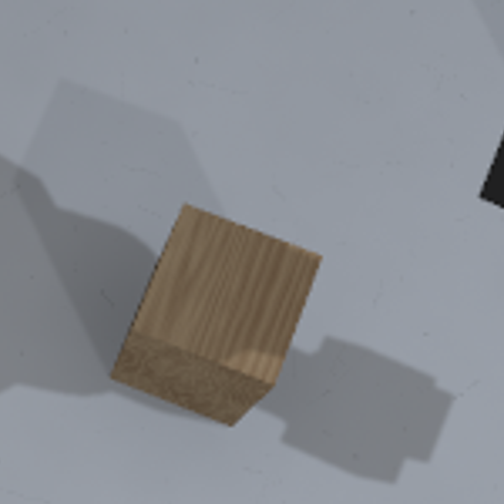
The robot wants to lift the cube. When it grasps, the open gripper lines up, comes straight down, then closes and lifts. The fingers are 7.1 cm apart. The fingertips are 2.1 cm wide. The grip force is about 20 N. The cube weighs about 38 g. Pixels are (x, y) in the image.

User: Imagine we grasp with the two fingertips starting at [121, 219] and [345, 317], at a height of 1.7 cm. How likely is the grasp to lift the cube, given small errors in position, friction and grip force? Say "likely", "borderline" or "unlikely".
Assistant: likely
